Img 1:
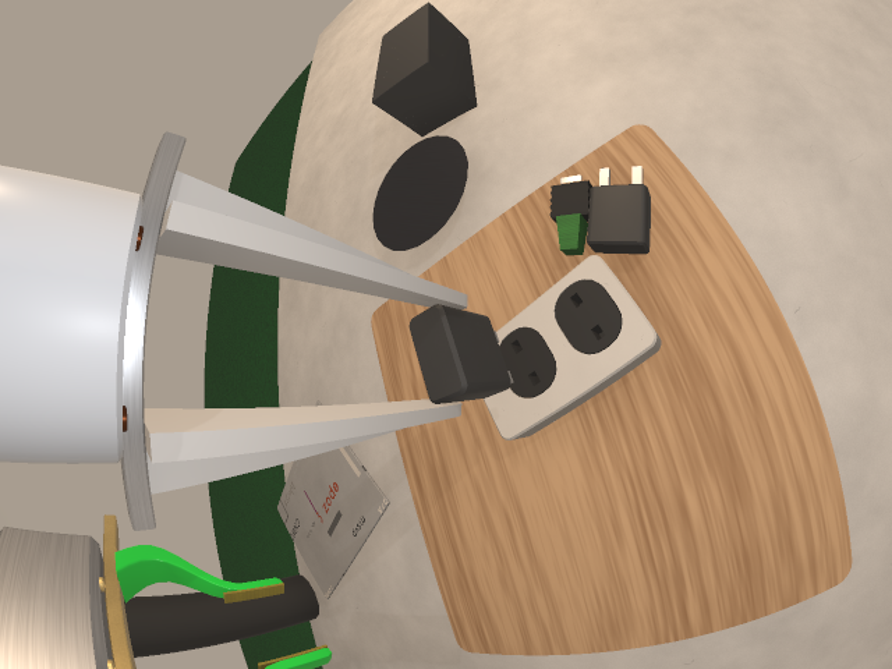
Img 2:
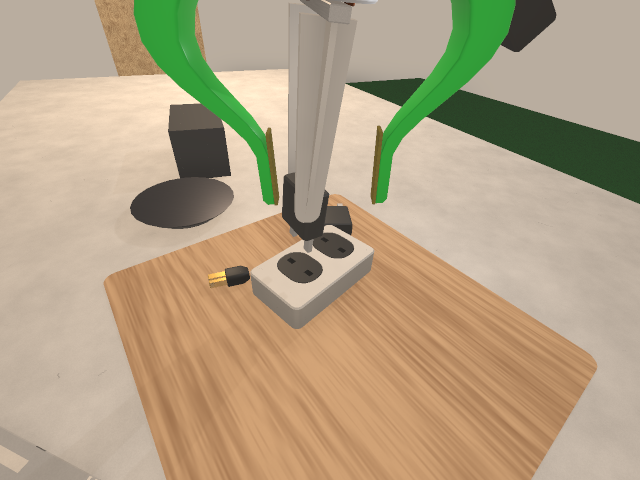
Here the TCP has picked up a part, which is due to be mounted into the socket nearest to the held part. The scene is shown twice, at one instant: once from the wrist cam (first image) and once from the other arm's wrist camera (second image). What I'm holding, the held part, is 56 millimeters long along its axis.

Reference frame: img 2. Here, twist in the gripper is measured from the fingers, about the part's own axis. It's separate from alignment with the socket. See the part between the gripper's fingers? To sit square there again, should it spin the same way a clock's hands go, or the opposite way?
It should spin the same way as a clock's hands, by 25°.
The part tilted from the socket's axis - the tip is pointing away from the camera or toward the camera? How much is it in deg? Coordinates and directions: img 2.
3° away
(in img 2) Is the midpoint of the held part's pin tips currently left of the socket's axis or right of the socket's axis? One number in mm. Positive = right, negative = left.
0.4
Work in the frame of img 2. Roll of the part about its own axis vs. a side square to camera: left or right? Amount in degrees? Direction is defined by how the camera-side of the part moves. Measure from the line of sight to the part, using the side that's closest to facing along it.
36° right
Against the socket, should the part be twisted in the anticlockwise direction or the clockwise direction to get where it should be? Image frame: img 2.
anticlockwise
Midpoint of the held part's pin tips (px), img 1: (501, 357)
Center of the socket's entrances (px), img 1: (525, 362)
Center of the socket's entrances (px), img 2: (299, 266)
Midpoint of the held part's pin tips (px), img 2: (300, 242)
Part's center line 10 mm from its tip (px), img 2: (301, 233)
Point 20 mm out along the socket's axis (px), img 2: (299, 249)
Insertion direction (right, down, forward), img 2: [-0.04, 0.79, 0.61]
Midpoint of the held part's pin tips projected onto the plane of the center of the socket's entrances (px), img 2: (300, 266)
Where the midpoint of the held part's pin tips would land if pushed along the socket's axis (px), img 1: (525, 362)
